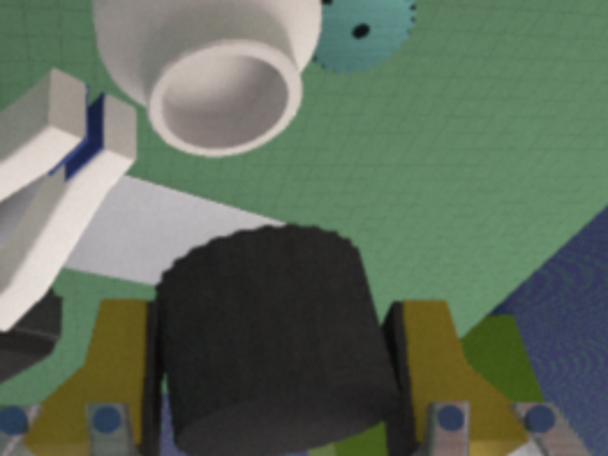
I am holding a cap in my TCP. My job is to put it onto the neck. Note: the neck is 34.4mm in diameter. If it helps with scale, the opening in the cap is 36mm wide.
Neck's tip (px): [225, 105]
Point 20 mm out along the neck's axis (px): [241, 179]
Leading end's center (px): [259, 283]
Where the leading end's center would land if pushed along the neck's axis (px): [222, 106]
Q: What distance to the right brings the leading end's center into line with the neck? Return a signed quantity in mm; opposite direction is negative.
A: +0.7
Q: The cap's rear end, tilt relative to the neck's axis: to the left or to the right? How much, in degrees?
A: 0.0°
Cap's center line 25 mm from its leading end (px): [284, 405]
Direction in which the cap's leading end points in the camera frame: [-0.18, -0.90, 0.39]
